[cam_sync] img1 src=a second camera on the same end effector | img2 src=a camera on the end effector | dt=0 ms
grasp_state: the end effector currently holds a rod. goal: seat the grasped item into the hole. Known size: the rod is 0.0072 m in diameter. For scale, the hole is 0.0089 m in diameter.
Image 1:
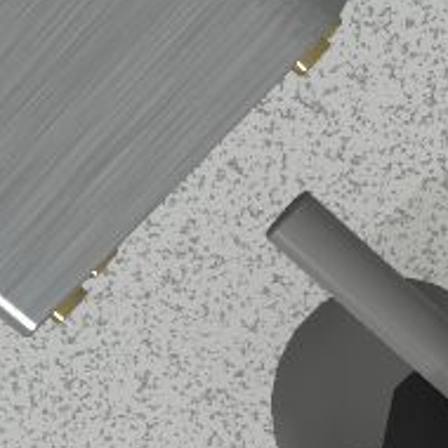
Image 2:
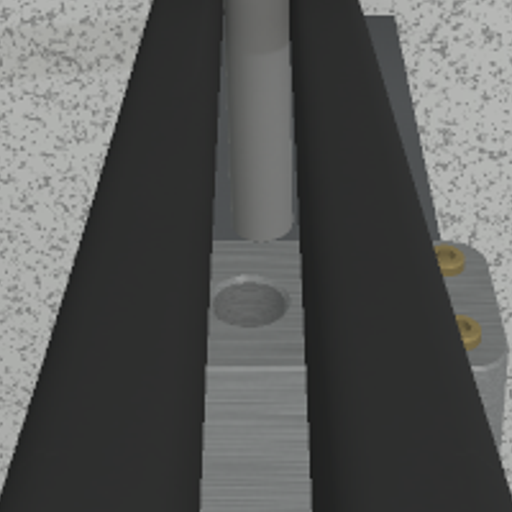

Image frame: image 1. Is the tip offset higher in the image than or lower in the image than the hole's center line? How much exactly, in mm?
Lower, 1.6 mm
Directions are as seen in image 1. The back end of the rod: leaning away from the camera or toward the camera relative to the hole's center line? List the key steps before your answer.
Tip at [284, 212]
20 mm back along its center line: [412, 326]
If it were straight, that would be at [410, 327]
The difference has a component of 1.4 px toward the camera
At about 2.13 px/mm, that's 1.4 / 2.13 = 0.7 mm
Its back end leans asin(0.7 / 20) = 2° that way, so its tip points away from the camera
Final answer: Toward
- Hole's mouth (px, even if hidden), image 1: [220, 134]
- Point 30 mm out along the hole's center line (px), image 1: [411, 310]
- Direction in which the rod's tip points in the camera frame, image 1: [-0.72, -0.66, -0.23]
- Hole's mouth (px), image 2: [249, 300]
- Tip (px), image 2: [262, 224]
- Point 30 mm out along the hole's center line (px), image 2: [248, 83]
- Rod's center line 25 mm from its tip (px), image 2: [256, 38]
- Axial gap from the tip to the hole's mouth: 11.3 mm
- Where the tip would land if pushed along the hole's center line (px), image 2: [261, 303]
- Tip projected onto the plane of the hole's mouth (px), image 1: [210, 144]
